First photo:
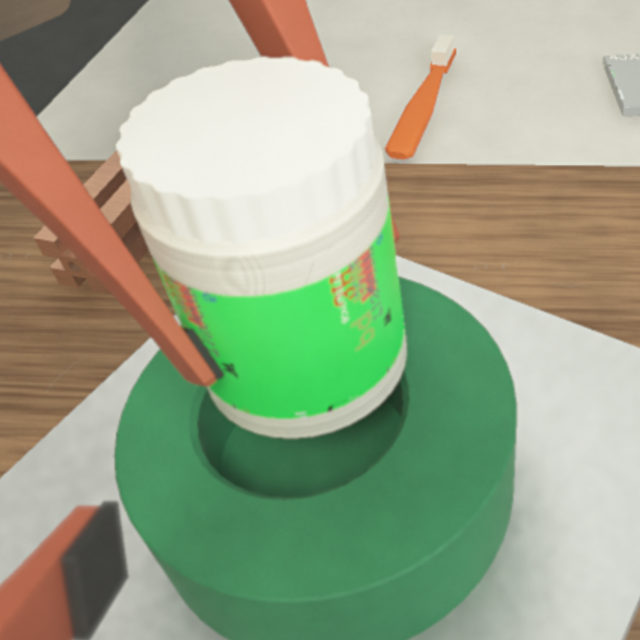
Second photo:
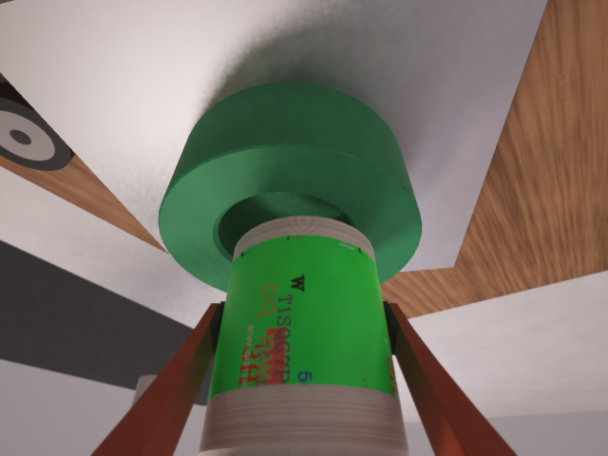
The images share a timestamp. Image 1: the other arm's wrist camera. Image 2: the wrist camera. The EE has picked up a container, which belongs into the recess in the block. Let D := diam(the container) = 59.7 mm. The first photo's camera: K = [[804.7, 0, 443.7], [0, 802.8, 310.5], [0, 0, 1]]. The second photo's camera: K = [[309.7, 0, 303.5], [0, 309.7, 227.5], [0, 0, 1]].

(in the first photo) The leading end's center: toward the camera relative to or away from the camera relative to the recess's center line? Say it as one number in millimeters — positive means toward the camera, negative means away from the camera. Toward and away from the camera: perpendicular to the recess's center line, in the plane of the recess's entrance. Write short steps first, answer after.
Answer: The first photo: leading end at (308,359), recess at (299,402)
The second photo: leading end at (303,258), recess at (285,243)
Let g be the gap along the axis, d the offset away from the first photo's camera, and s the offset to the right in the first photo
s ≈ 5.8 mm
In the first photo it looks 11.6 mm out along the axis: 0.62 g + 0.79 d - 0.01 s = 11.6
In the second photo it looks 6.1 mm out along the axis: 0.81 g - 0.53 d + 0.26 s = 6.1
Solving: g = 10.1 mm, d = 6.8 mm
Final answer: -6.8
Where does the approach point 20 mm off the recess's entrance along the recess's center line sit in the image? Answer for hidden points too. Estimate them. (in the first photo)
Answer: (287,360)
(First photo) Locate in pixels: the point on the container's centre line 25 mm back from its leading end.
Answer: (292,301)
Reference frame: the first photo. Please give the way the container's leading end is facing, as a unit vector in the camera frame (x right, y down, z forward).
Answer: [0.05, 0.69, 0.72]
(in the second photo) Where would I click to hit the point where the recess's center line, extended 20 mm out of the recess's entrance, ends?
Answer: (283,281)
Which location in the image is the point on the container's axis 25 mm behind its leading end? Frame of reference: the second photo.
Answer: (303,312)
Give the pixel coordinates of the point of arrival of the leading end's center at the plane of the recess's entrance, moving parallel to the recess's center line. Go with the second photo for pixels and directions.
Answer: (304,239)
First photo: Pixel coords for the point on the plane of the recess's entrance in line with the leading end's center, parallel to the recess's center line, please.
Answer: (313,380)
